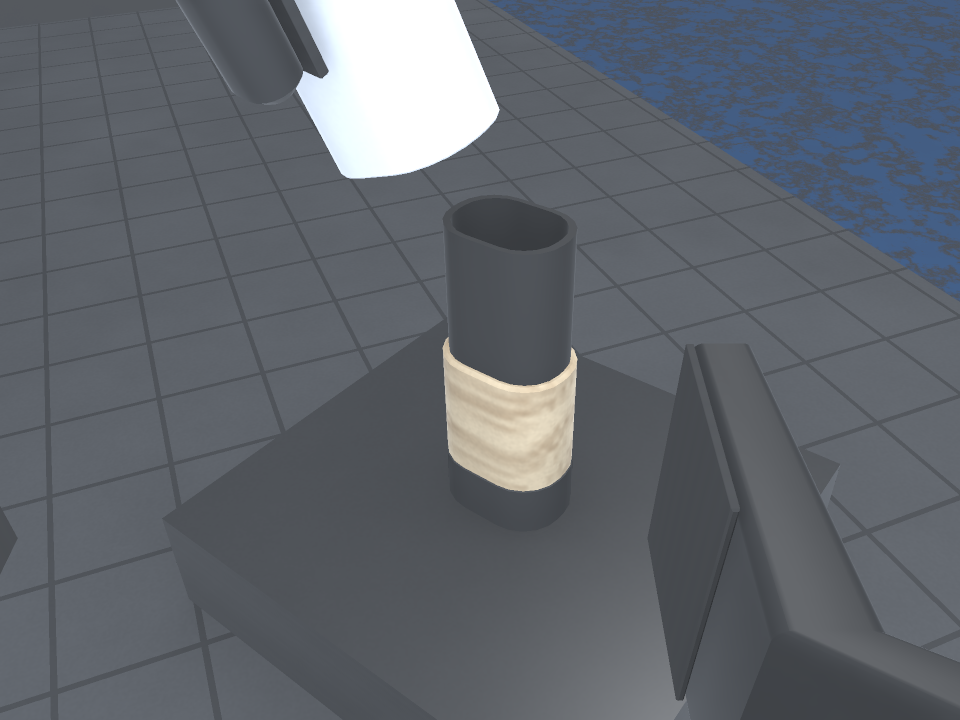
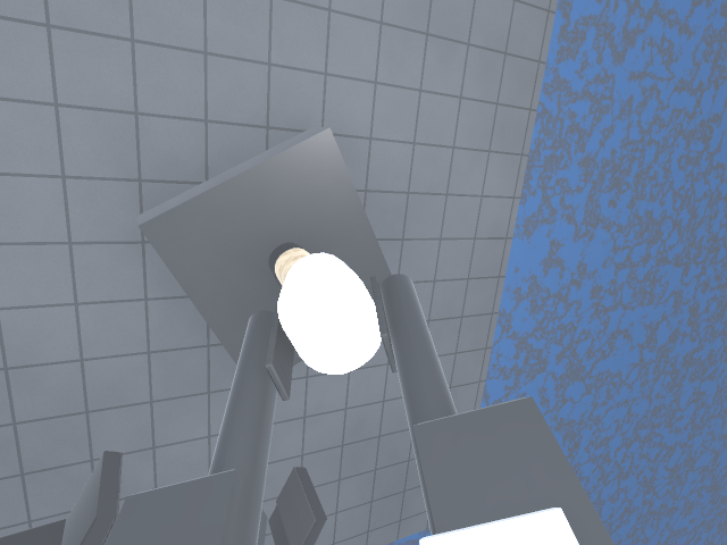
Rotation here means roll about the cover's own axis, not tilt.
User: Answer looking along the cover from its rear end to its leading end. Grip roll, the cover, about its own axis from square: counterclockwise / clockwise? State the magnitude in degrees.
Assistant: Counterclockwise, 13.4°

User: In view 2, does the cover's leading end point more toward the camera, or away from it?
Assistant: Away
